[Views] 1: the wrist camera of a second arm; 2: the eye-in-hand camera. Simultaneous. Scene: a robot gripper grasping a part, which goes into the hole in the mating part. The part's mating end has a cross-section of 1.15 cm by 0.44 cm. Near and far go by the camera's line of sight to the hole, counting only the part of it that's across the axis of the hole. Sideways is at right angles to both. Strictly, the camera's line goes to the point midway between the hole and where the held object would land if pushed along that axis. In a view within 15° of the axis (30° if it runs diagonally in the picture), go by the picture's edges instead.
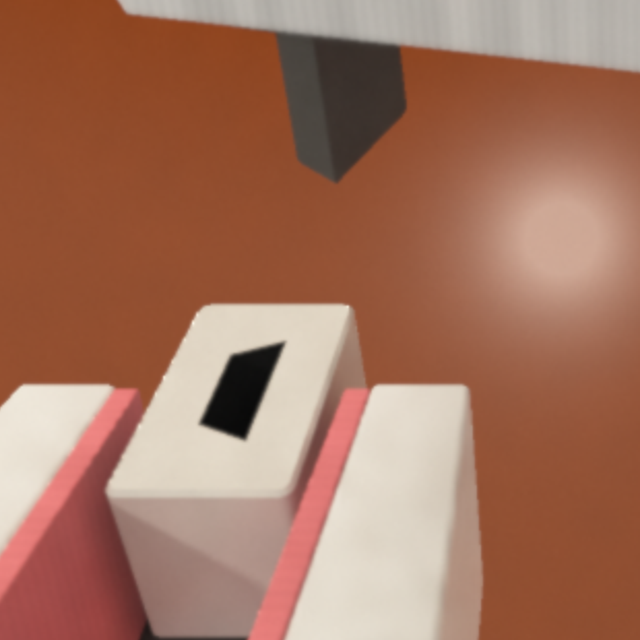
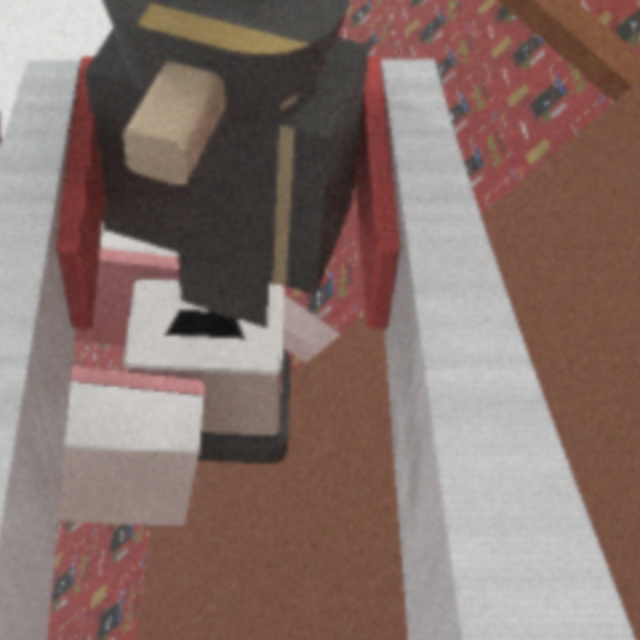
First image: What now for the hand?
Roll the part 17° anticlockwise, as seen from its tail end. Move the part 1.2 cm to the left. Then guide it straight in.
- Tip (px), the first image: (349, 142)
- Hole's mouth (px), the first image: (241, 388)
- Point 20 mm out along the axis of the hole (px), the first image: (197, 202)
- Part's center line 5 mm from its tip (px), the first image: (341, 89)
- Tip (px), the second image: (230, 301)
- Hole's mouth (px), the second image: (205, 323)
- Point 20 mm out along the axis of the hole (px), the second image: (202, 239)
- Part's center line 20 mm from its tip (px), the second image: (229, 200)
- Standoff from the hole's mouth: 2.3 cm
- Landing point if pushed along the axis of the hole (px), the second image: (231, 395)
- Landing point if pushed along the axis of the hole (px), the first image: (380, 352)
